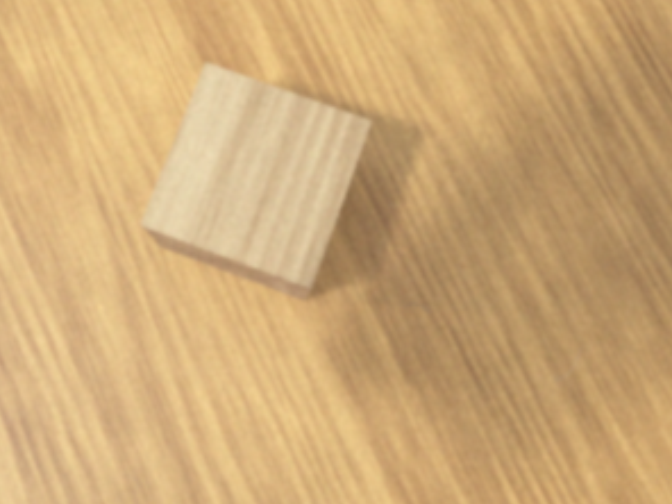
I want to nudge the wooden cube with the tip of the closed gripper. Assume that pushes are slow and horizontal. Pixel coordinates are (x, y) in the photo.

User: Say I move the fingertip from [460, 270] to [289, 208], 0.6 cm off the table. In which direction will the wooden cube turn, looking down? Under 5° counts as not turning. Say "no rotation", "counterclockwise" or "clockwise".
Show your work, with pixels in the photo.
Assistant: In the photo, it goes mostly left.
The center of mass is at [258, 189]. Projected to the push's height, it's at [258, 199].
The push's line passes through the center of mass.
Pushing left, through the center of mass, slides it with almost no turn.
Answer: no rotation
